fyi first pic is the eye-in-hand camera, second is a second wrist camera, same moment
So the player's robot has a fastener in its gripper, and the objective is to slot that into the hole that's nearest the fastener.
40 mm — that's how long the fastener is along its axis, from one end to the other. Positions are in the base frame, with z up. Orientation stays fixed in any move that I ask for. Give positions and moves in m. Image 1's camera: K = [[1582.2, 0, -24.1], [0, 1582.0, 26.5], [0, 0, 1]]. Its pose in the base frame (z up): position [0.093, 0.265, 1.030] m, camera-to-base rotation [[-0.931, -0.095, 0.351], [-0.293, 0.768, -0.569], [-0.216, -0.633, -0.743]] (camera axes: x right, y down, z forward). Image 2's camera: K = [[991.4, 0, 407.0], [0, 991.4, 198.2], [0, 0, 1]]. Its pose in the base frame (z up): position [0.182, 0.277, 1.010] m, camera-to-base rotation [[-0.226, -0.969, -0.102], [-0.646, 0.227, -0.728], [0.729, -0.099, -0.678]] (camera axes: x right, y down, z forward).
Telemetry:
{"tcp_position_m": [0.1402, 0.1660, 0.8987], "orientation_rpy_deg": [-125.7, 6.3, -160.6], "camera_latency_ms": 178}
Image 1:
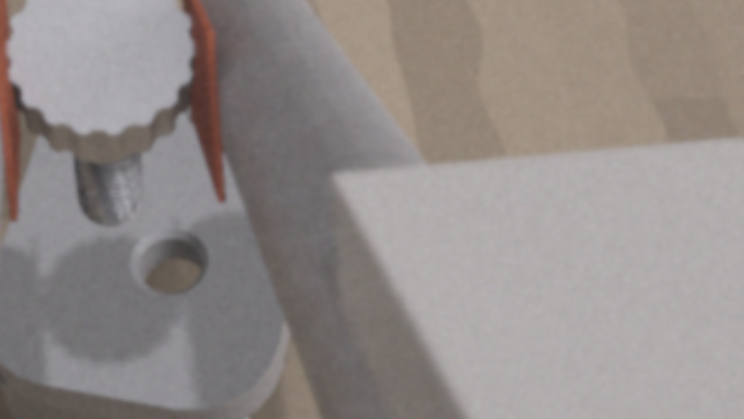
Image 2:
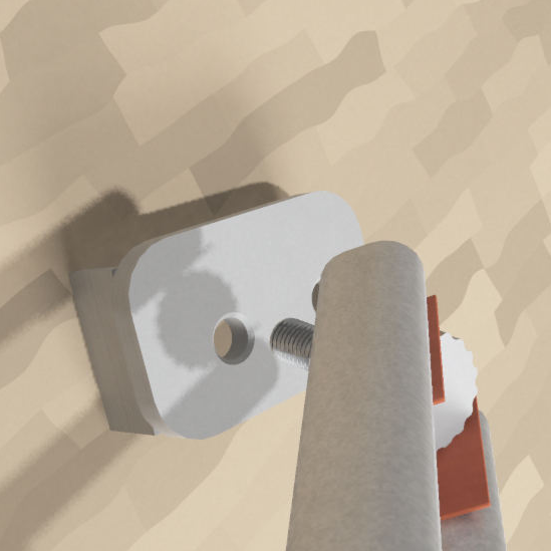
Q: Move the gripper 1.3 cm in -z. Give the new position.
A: [0.1402, 0.1660, 0.8857]

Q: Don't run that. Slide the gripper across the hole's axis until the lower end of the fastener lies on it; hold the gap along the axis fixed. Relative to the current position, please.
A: [-0.0025, -0.0072, 0.0000]
